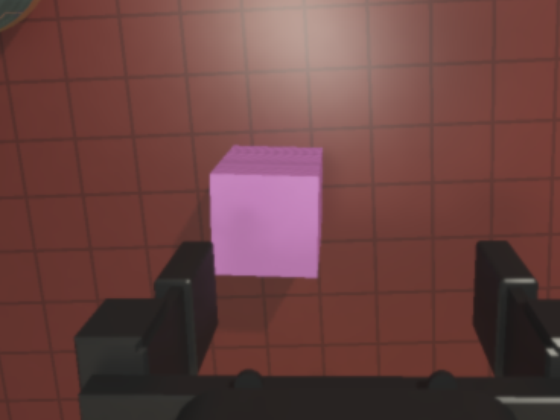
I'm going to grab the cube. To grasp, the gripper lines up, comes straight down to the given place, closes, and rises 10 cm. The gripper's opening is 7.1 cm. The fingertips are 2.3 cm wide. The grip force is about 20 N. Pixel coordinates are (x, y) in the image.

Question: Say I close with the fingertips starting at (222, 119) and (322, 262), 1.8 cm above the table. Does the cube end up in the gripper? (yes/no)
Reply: yes
